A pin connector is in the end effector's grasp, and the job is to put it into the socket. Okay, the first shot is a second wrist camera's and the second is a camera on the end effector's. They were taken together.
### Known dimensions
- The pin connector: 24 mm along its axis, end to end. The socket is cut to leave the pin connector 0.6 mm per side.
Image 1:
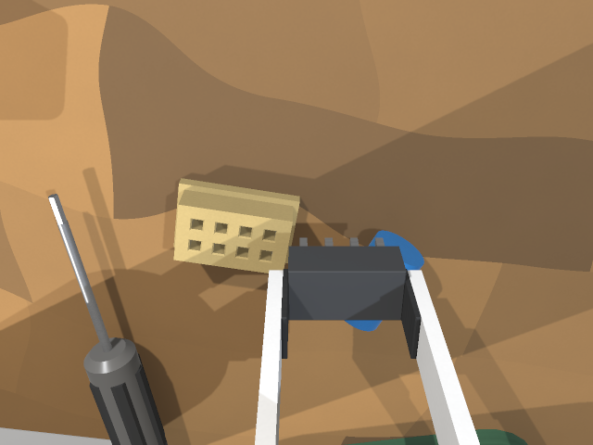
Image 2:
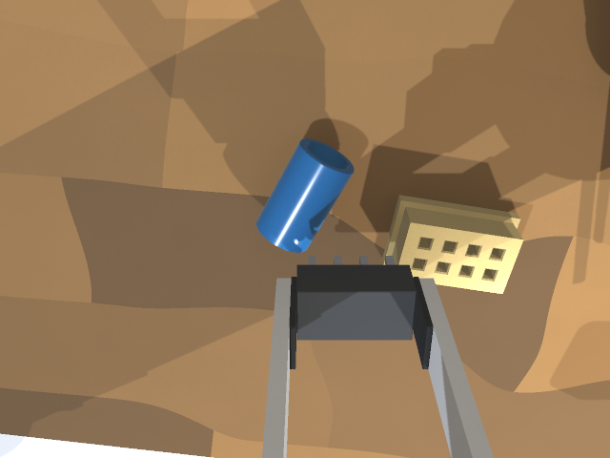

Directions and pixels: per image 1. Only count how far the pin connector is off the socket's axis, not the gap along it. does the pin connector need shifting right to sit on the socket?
no

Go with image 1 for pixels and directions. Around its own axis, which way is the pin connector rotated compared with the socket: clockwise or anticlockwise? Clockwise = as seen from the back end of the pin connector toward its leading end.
anticlockwise

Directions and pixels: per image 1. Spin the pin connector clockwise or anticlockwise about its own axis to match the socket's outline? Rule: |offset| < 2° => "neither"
clockwise
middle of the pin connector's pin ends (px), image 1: x=340, y=251
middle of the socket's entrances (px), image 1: x=232, y=241
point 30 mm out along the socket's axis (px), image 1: x=221, y=294
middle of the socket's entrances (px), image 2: x=458, y=259
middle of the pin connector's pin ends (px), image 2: x=350, y=269
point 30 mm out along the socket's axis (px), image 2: x=481, y=315
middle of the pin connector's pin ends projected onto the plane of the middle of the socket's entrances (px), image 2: x=348, y=259
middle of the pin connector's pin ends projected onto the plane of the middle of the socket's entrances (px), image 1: x=339, y=241
